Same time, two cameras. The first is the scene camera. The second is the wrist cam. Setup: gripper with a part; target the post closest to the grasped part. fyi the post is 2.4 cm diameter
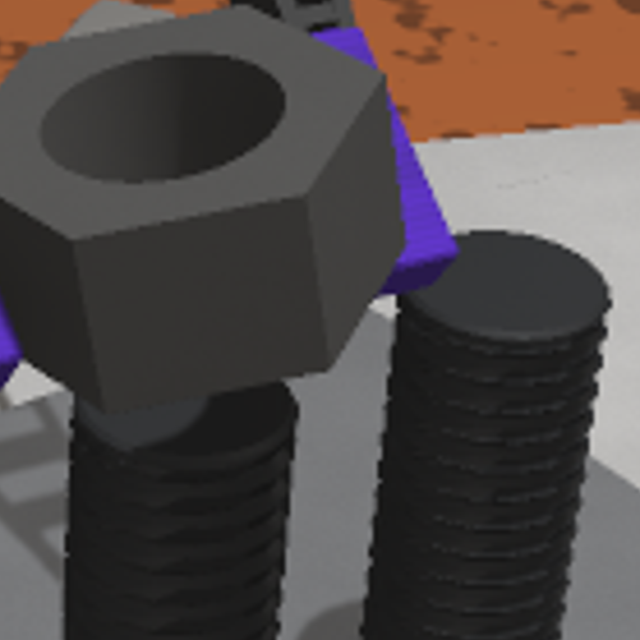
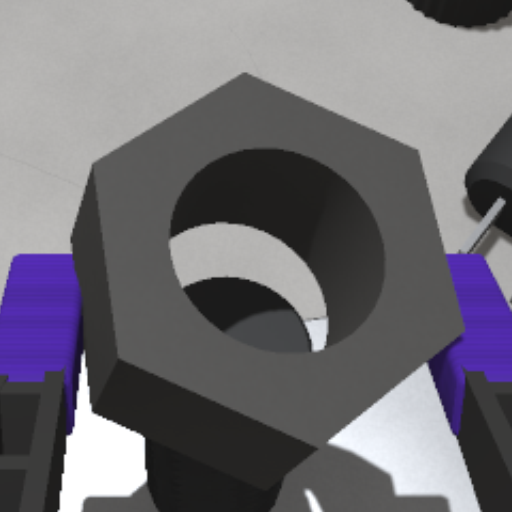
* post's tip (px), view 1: [185, 397]
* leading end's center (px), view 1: [192, 290]
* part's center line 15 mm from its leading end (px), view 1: [170, 163]
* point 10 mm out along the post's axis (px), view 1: [191, 314]
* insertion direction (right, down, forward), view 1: [-0.05, 0.82, 0.57]
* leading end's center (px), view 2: [233, 312]
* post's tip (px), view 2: [227, 352]
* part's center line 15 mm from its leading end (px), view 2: [265, 265]
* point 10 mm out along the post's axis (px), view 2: [231, 322]
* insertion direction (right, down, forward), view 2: [0.00, 0.49, 0.87]
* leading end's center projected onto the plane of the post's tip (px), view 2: [228, 352]
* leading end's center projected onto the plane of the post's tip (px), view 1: [184, 397]

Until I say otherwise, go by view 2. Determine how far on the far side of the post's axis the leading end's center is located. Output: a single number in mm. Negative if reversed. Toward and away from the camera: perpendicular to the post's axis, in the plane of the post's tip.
0.0

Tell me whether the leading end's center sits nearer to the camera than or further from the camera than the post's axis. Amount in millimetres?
0.0 mm

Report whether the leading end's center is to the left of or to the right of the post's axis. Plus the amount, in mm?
0.1 mm right

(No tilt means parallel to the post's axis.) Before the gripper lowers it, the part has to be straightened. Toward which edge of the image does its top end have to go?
Left

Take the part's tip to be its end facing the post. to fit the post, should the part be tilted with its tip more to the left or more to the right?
right

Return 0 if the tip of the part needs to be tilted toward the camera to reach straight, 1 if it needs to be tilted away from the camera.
0
